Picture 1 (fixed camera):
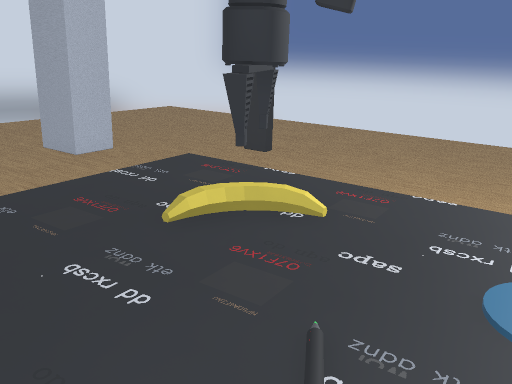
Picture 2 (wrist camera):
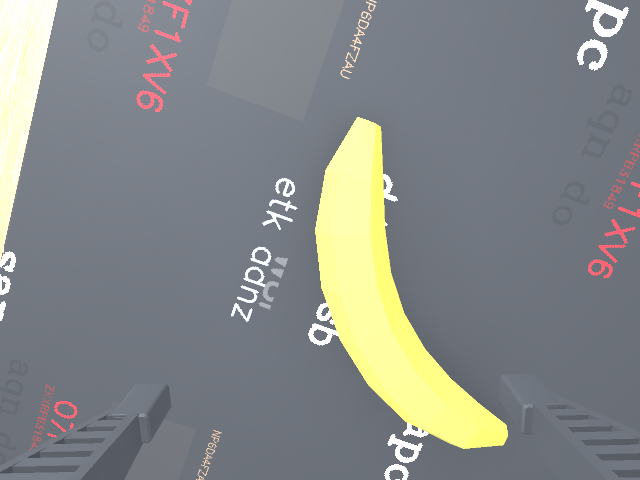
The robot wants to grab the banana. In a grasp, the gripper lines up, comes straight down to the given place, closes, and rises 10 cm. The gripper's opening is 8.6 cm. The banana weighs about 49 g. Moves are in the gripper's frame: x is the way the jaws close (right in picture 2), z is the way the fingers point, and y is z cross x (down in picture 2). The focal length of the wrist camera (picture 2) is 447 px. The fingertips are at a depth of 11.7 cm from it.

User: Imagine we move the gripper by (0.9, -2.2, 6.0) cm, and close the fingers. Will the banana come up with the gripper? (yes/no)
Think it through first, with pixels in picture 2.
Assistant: Open fingertips: (241, 258) and (466, 251)
Their height above the table: 0.5 cm
Way in: clear.
The fingers overlap it by 1.7 cm from their tips.
Width at the pads: 2.6 cm
Once gripped, the pads press on it about 5° from head-on.
Weight: about 49 g
Center of mass: (388, 318), 2.7 cm horizontally from the middle of where it's gripped
The pads can hold that.
Answer: yes
